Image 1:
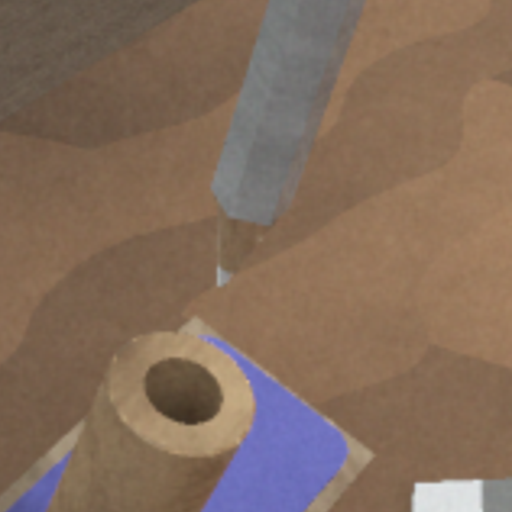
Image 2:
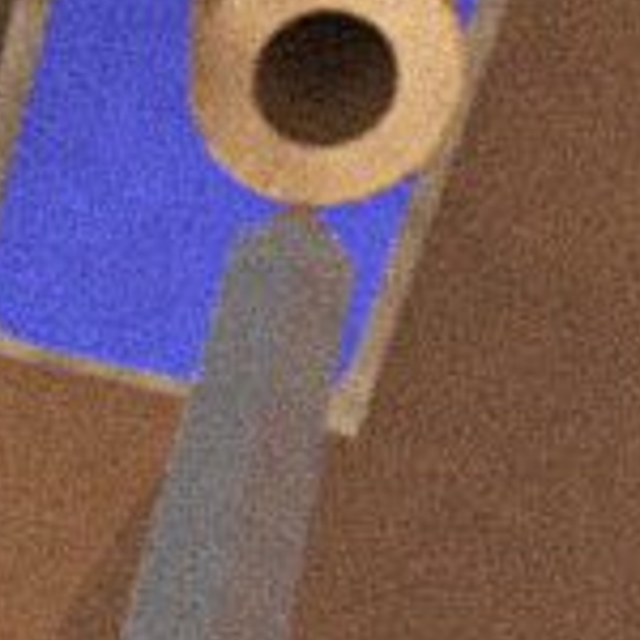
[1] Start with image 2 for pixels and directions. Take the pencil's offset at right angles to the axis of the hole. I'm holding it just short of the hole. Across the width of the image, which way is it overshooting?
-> To the left.

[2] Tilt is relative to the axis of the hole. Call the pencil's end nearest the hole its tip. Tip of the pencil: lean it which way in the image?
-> Left

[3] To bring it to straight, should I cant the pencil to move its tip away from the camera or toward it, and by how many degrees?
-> Tip toward the camera, 3°
